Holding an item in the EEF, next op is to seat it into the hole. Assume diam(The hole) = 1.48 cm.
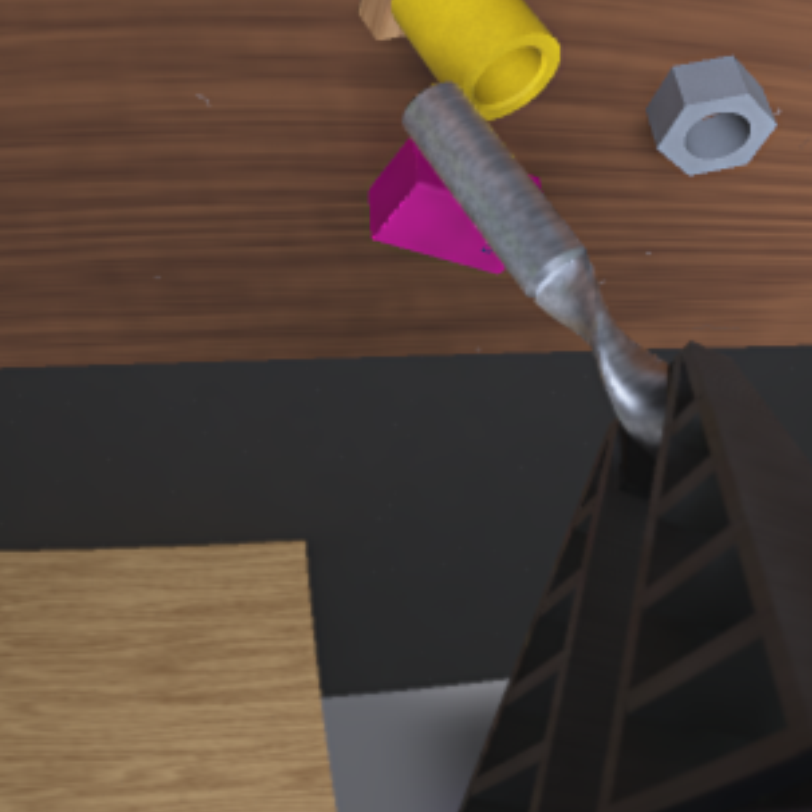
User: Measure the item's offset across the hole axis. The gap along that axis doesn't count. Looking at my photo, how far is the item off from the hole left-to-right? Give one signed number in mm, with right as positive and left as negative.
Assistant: -13.9 mm
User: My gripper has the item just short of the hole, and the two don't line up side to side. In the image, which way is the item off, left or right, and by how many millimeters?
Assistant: Left, 13.9 mm
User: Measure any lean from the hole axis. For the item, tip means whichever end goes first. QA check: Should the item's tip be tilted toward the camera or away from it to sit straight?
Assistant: The tip should be tilted 2° away from the camera.
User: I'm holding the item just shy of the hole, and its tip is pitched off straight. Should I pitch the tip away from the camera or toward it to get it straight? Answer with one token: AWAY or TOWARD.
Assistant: AWAY
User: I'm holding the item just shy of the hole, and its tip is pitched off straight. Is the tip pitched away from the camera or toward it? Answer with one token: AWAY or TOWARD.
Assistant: TOWARD
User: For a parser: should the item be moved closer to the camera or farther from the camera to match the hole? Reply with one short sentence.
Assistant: It should be moved farther from the camera.
